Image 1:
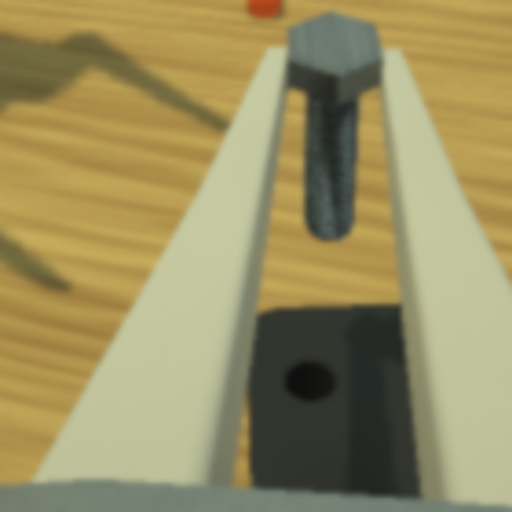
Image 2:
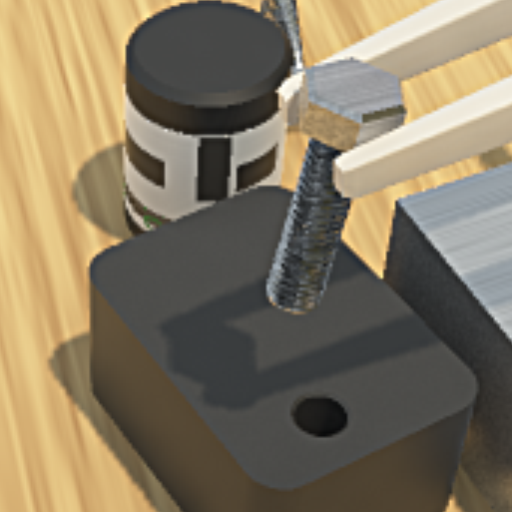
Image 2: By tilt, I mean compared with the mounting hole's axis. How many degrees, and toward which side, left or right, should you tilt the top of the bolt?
8 degrees, left
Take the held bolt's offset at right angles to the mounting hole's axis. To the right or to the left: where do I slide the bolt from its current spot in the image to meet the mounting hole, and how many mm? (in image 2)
To the right, 8 mm
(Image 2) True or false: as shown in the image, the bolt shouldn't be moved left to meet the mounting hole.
True
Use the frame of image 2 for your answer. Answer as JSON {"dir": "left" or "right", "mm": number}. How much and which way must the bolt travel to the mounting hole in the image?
{"dir": "right", "mm": 8}
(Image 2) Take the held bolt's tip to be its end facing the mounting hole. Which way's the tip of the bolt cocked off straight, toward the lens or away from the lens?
Toward
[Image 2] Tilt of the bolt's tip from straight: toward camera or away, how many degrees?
Toward, 6°
